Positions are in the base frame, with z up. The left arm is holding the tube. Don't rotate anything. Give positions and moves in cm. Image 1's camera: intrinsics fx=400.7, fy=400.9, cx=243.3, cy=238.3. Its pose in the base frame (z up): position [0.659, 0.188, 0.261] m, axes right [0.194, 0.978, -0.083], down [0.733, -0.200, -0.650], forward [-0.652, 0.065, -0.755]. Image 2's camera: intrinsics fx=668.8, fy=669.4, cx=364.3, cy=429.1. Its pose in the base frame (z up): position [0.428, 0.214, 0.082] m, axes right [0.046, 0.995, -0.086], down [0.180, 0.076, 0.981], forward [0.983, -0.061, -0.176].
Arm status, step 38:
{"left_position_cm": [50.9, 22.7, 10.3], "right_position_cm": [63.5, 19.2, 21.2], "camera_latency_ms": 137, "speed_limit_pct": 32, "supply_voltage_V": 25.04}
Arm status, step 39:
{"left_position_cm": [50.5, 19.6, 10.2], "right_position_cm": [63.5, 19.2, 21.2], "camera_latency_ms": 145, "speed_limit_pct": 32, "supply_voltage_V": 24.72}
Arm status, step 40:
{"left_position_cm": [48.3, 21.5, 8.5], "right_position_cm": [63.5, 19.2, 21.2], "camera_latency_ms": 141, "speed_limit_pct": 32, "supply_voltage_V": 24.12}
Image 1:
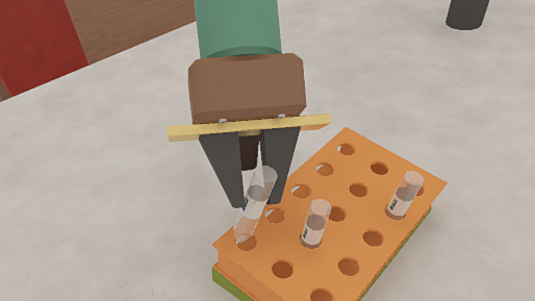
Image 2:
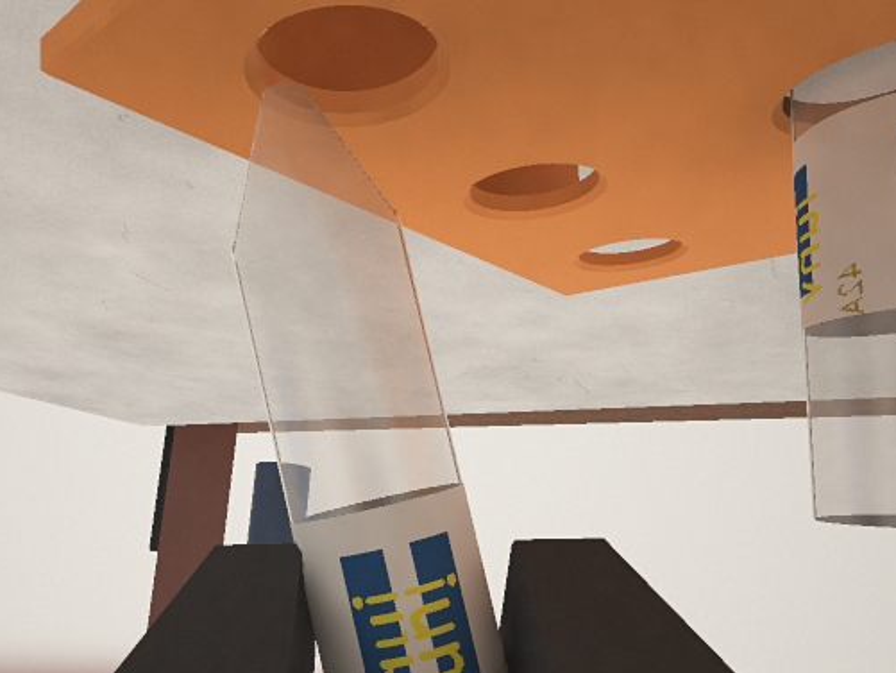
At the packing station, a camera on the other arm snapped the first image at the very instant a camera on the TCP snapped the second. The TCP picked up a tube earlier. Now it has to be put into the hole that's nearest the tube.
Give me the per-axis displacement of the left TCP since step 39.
[-2.2, 1.9, -1.7]
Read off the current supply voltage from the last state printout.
24.12 V
